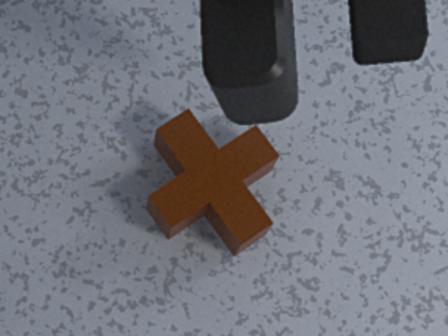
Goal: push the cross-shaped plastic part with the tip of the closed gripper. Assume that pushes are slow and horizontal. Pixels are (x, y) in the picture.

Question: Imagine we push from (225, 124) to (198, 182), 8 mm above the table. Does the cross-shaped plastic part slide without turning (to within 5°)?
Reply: No.
